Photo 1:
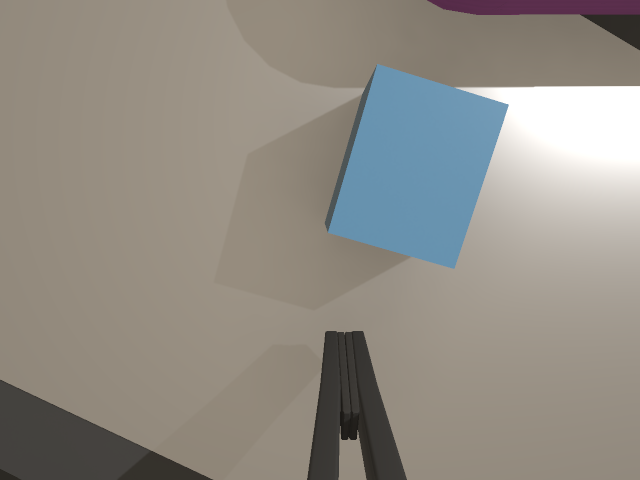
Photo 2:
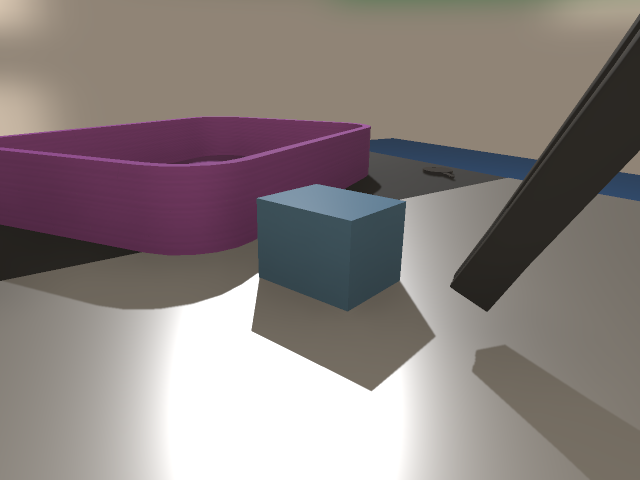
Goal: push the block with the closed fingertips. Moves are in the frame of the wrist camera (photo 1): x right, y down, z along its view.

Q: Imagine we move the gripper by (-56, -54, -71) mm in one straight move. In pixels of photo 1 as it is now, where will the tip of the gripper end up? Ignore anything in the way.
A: (35, 136)

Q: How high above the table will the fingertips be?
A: 77 mm

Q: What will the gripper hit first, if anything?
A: Nothing
